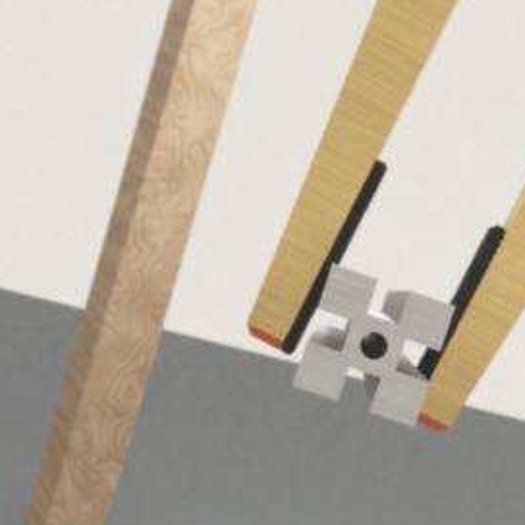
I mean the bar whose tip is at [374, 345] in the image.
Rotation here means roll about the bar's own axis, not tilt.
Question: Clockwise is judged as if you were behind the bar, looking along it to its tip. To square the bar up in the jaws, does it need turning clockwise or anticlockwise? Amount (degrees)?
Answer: 9° anticlockwise
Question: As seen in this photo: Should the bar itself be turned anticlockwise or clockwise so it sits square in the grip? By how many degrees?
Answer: 9° clockwise
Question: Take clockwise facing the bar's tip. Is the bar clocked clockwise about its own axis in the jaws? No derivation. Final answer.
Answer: no
